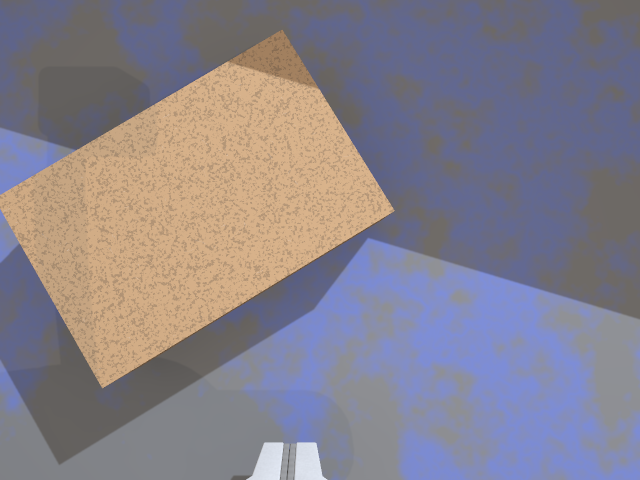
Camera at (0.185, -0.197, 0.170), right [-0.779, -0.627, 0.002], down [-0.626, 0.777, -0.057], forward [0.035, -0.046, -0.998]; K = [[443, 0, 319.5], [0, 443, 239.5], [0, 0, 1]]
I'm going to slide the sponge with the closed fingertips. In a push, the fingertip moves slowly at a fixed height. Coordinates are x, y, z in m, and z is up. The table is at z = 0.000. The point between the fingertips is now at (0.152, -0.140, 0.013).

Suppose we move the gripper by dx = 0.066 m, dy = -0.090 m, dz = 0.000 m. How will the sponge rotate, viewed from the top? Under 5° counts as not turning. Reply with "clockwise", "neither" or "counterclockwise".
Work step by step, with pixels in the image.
The push goes from (290, 455) to (305, 136).
In the image, it goes mostly up.
The center of mass is at (206, 210).
The push's line passes right of the center of mass.
Pushing up, right of the center of mass, turns it counterclockwise.
Answer: counterclockwise
